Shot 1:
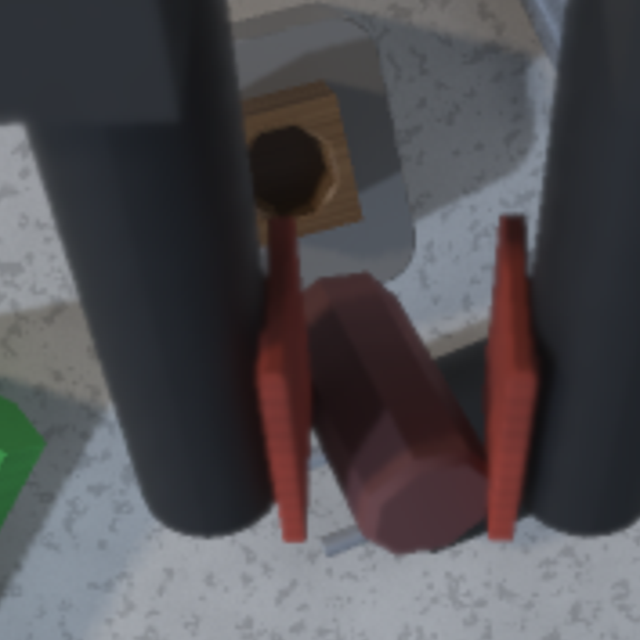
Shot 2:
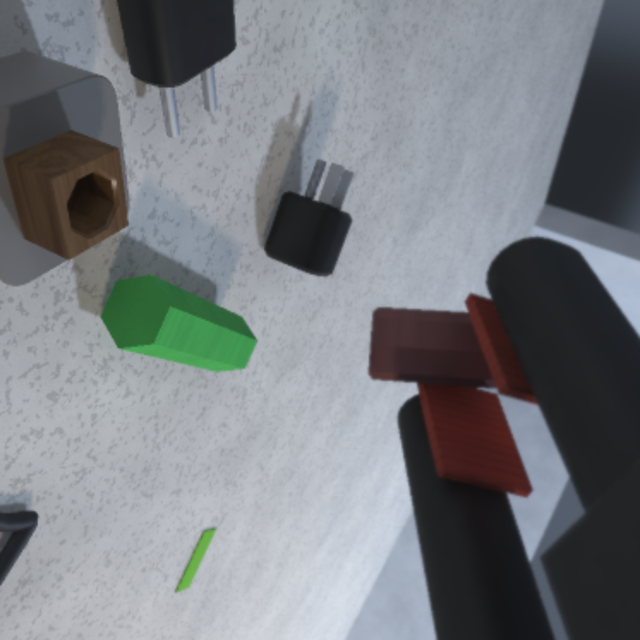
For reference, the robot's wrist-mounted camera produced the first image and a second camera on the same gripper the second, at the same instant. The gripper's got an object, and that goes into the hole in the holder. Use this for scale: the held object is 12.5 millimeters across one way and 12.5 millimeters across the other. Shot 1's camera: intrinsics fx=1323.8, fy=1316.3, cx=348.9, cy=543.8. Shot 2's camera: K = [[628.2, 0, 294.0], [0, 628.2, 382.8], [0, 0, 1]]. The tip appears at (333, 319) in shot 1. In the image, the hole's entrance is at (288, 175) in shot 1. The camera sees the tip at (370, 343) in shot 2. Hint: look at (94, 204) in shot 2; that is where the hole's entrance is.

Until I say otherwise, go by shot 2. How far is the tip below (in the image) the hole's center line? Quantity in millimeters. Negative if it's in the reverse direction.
3.3
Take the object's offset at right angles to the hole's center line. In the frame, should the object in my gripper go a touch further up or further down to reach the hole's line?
up
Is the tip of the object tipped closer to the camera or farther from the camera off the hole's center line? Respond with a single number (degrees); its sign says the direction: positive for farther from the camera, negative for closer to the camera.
-14
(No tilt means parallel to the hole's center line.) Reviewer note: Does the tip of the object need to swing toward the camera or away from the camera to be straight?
The tip needs to swing 14° away from the camera.
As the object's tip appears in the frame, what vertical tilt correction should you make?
Tip tilted up
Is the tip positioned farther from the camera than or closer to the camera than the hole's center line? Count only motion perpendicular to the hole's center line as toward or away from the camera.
Farther
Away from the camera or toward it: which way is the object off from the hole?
away
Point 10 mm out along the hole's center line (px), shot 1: (296, 190)
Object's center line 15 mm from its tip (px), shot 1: (384, 417)
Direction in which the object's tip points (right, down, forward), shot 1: [-0.33, -0.73, 0.60]
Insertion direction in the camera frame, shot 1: [-0.16, -0.46, 0.87]
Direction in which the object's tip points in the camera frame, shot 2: [-0.99, -0.07, 0.13]
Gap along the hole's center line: 69.7 mm
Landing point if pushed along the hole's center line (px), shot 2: (92, 220)
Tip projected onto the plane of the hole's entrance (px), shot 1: (264, 173)
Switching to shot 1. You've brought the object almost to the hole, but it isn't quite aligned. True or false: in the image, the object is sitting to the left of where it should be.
True
